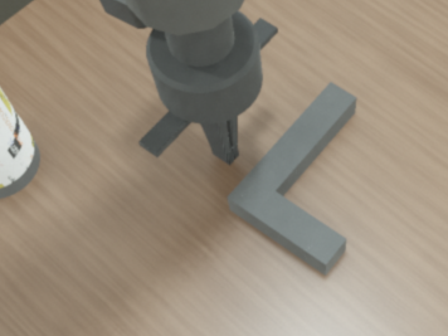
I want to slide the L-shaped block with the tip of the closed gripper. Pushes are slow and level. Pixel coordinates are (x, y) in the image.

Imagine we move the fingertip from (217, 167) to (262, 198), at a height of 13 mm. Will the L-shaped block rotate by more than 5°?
Yes
